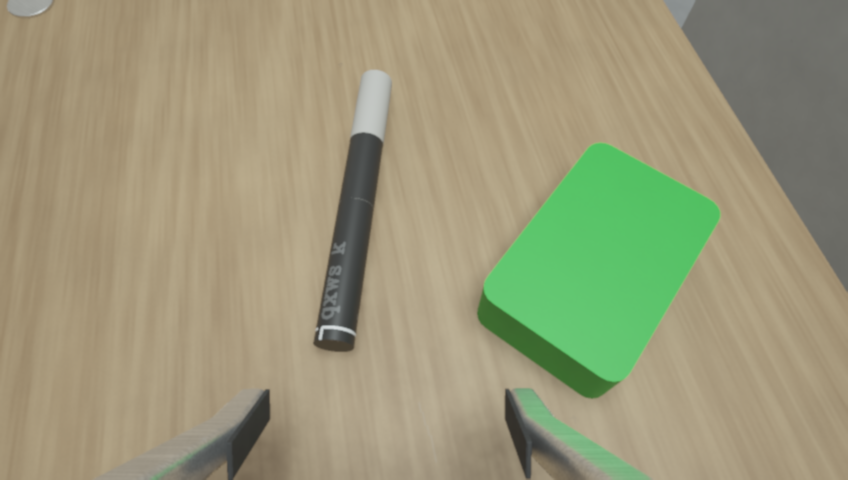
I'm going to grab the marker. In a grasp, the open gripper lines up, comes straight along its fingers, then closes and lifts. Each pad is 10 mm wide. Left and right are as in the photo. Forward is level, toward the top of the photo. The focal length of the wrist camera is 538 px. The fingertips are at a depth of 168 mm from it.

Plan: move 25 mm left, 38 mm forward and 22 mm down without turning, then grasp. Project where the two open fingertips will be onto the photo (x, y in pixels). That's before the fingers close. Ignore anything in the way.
[231, 313] and [423, 313]

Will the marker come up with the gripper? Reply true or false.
false
